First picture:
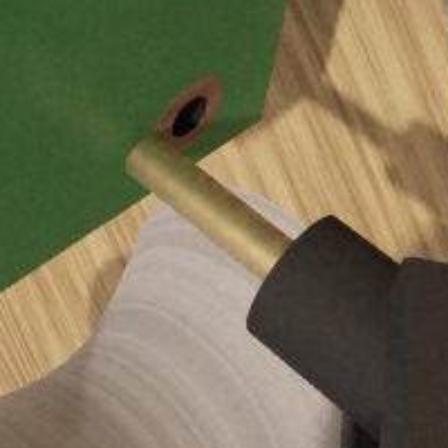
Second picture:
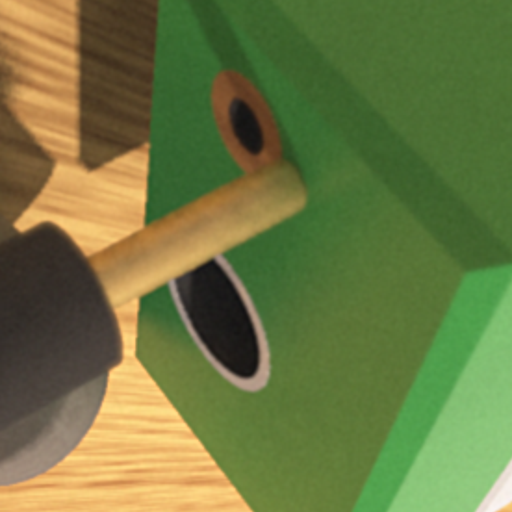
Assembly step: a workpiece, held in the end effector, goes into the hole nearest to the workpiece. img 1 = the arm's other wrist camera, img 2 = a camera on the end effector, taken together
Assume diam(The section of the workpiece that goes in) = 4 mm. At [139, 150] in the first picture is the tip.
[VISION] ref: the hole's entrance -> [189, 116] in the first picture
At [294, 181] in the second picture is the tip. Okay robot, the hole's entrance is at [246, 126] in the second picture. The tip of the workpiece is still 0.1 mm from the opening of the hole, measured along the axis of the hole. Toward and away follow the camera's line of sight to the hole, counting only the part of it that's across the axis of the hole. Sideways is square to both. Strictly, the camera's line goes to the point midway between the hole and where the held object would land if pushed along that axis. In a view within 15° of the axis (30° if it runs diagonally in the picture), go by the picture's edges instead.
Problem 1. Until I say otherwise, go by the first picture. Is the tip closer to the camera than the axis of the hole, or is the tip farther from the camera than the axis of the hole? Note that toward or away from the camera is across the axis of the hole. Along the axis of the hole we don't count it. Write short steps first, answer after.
The first picture: tip at [139, 150], hole at [189, 116]
The second picture: tip at [294, 181], hole at [246, 126]
Let g be the gap along the axis, d the offset away from the first picture's camera, and s the offset downward in the first picture
s ≈ 5.0 mm
In the first picture it looks -1.6 mm out along the axis: 0.88 g + 0.47 d - 0.02 s = -1.6
In the second picture it looks 4.9 mm across the axis (down is positive): -0.94 d + 0.33 s = 4.9
Solving: g = 0.1 mm, d = -3.5 mm
=> Closer

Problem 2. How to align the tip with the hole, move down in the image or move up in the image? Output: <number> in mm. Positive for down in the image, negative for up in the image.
-5.0

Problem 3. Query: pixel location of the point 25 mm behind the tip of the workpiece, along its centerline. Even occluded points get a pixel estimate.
[362, 327]

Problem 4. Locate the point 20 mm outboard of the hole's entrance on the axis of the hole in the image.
[357, 242]

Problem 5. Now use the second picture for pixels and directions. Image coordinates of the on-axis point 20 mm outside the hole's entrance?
[10, 247]

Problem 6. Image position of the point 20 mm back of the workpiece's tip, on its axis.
[54, 308]

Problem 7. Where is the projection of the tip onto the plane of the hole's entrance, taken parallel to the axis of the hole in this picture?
[296, 180]

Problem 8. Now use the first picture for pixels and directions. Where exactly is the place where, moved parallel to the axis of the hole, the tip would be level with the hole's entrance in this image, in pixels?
[138, 149]
